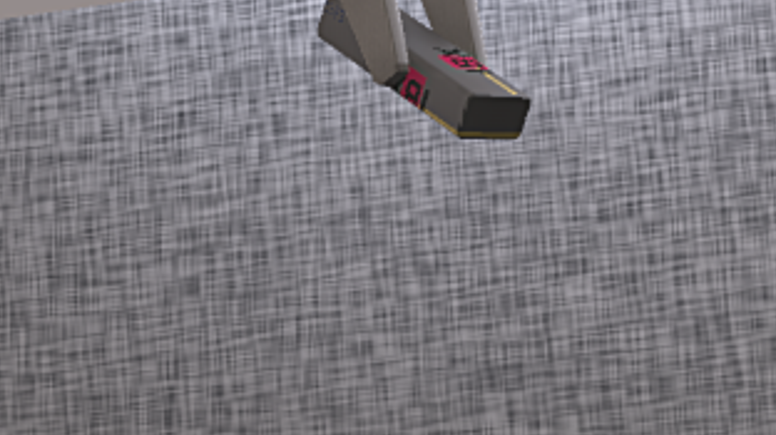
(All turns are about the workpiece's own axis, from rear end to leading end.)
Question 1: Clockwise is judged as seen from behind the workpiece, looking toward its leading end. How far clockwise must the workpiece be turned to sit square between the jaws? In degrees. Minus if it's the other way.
-1
